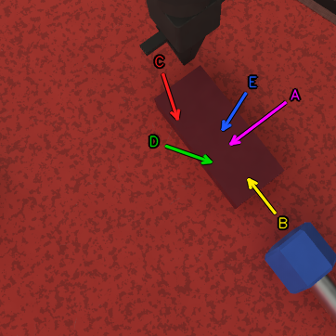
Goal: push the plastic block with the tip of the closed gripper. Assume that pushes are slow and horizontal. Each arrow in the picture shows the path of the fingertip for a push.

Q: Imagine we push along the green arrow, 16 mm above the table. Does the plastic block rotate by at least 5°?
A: Yes.
